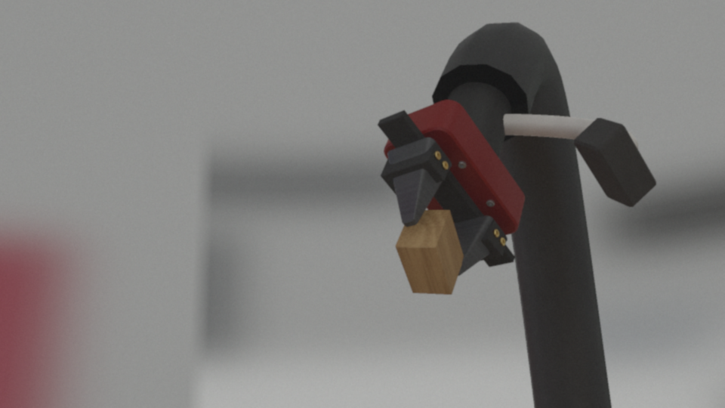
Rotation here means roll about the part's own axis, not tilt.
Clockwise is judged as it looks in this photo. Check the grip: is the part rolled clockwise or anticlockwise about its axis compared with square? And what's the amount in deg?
Clockwise, 18°

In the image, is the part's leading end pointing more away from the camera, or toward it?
Toward
